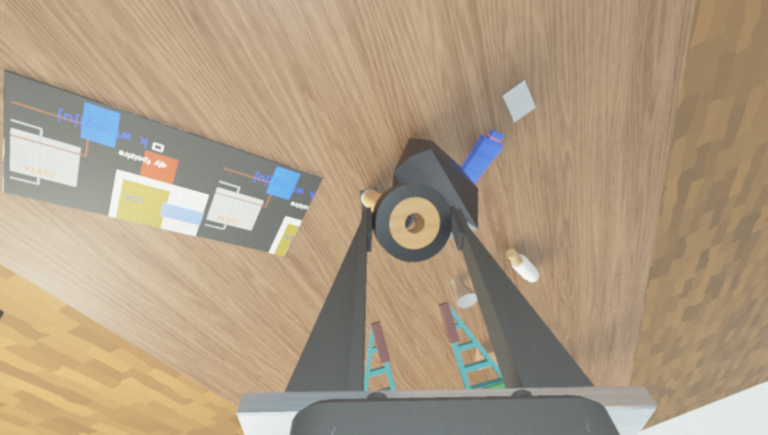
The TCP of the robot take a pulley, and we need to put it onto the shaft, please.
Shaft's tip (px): (405, 221)
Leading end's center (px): (407, 220)
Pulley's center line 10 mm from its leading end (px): (413, 222)
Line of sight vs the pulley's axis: 16°
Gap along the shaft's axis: 2.0 mm
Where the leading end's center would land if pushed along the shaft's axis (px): (406, 219)

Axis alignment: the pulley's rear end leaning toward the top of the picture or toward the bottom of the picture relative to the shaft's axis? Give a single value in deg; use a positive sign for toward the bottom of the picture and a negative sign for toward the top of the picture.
-2

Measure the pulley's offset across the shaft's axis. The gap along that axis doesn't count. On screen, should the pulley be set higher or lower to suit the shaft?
lower

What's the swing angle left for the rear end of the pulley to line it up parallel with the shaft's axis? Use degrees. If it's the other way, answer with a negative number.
1
